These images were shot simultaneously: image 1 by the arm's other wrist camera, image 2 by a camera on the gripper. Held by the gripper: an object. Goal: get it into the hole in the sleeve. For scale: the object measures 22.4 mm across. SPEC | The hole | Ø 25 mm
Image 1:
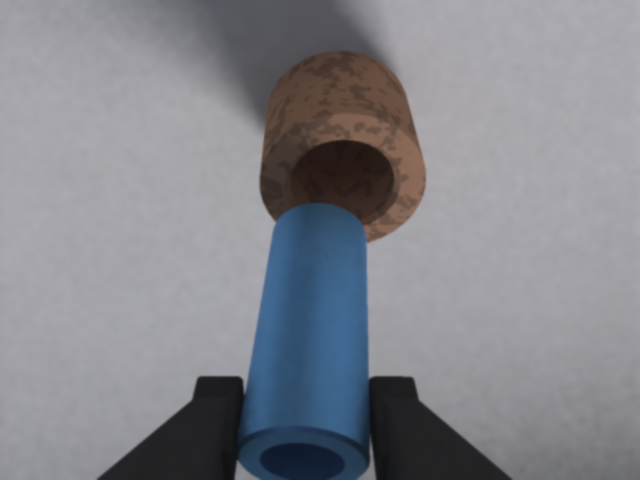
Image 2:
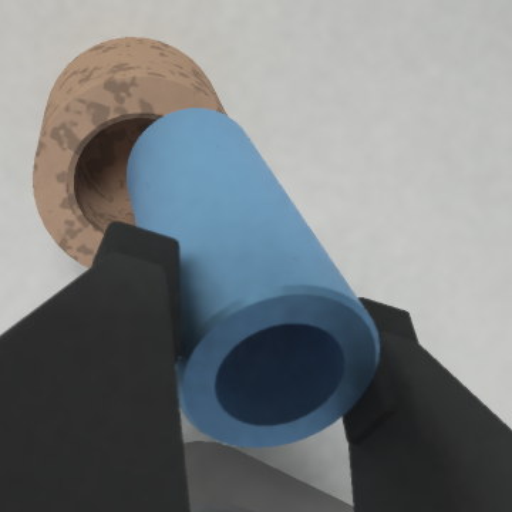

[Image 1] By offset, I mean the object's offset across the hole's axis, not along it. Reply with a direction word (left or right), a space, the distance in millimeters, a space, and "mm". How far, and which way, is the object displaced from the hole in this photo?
left 6.1 mm

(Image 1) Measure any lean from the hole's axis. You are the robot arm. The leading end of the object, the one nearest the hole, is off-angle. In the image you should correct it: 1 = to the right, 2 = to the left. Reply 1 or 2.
2

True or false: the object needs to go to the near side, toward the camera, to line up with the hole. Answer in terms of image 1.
True
